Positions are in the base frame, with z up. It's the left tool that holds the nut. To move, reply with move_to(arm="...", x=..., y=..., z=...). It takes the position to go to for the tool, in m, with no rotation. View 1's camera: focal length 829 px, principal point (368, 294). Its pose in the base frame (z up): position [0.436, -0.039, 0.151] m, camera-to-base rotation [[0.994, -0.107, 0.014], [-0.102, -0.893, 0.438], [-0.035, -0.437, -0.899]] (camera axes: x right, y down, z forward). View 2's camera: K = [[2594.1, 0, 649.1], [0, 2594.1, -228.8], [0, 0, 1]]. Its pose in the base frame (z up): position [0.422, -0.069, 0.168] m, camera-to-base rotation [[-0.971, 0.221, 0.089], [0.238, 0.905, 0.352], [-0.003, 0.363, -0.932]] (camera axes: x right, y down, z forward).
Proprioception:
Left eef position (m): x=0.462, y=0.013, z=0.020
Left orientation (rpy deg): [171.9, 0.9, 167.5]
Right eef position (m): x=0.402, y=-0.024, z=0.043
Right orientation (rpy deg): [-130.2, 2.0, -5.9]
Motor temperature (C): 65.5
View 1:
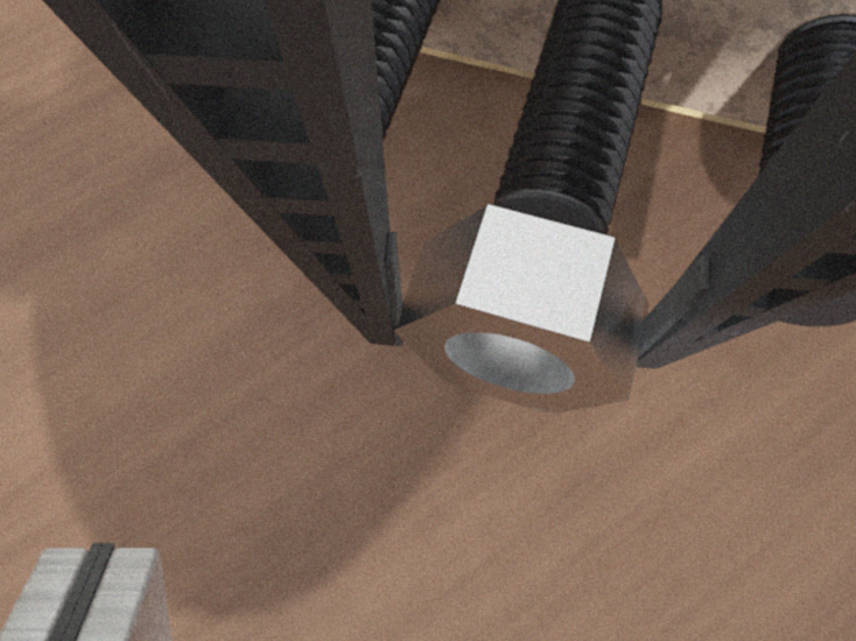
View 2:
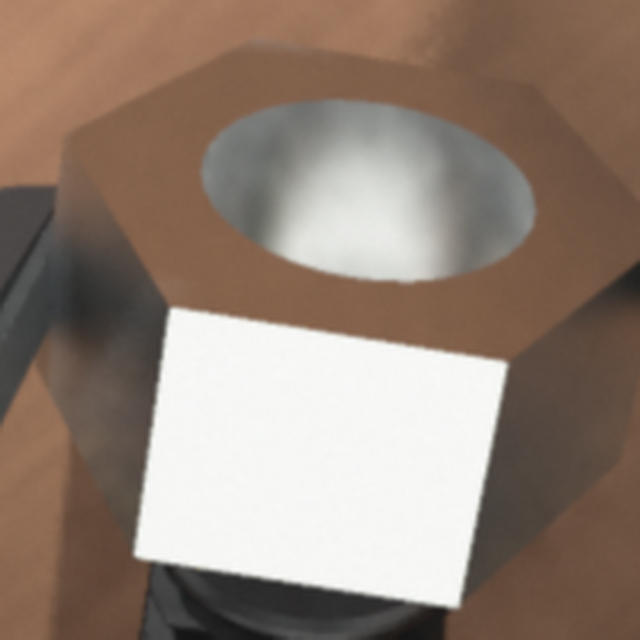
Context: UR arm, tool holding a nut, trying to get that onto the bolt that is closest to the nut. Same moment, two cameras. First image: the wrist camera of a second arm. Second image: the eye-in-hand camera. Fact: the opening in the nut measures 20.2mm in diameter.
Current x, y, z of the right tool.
x=0.402, y=-0.024, z=0.043

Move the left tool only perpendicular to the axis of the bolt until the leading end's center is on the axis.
move_to(arm="left", x=0.462, y=0.013, z=0.020)

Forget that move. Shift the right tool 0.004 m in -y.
move_to(arm="right", x=0.402, y=-0.028, z=0.043)
